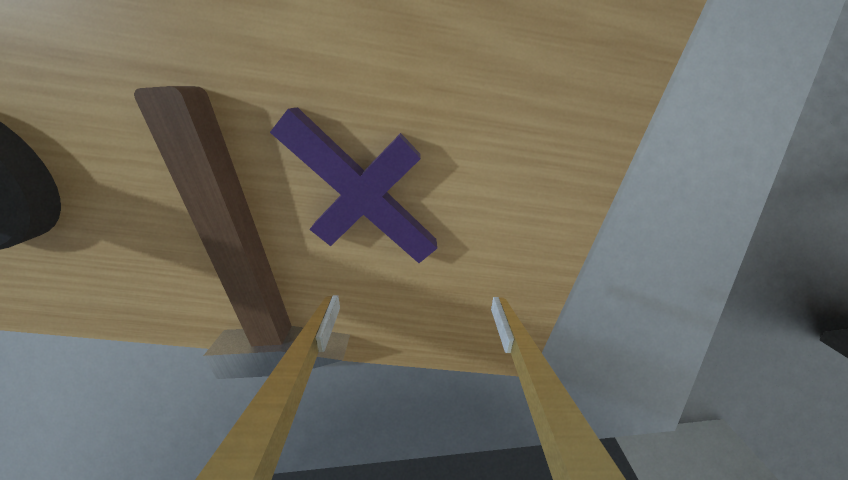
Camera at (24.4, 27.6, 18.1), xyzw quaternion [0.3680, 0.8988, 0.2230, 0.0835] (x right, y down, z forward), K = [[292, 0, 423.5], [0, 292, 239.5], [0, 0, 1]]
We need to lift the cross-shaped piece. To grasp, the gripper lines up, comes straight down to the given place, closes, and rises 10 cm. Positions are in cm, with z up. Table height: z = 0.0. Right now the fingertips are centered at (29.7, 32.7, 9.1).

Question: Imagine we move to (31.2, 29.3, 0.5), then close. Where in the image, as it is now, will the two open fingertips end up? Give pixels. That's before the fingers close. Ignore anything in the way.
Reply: (314, 193) and (409, 195)

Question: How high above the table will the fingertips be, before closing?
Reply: 0.5 cm

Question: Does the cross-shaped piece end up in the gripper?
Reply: Yes.
